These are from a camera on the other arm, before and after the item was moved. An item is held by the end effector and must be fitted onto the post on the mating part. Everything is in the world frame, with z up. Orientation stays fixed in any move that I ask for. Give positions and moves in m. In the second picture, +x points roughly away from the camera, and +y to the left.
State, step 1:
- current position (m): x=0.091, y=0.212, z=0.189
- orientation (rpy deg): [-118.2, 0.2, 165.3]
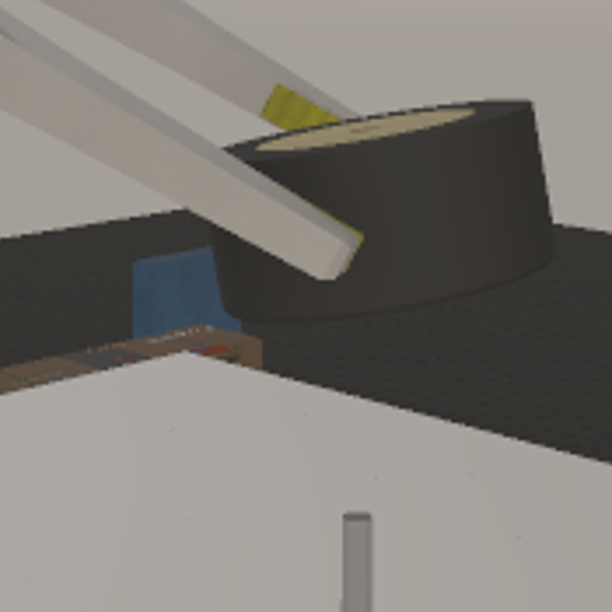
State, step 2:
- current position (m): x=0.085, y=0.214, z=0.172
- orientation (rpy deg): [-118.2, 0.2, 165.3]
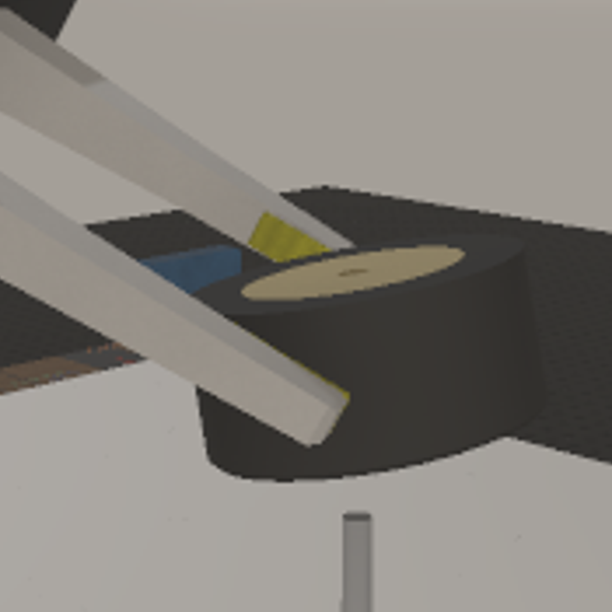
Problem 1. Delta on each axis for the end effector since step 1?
x=-0.006, y=0.002, z=-0.017
